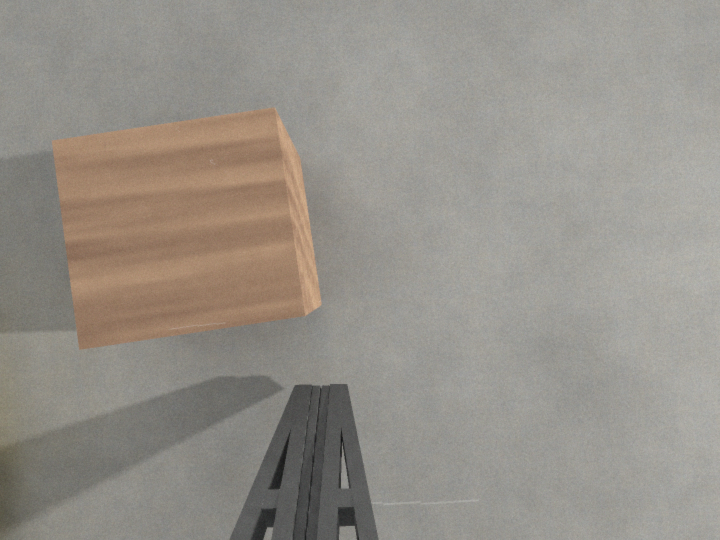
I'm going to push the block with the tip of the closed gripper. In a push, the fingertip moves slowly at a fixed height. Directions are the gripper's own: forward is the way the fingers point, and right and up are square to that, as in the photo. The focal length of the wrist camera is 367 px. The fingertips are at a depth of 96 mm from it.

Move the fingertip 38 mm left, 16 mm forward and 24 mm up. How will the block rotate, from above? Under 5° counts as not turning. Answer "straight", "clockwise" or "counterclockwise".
clockwise

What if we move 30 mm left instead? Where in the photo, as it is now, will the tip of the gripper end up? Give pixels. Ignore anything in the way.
(207, 392)
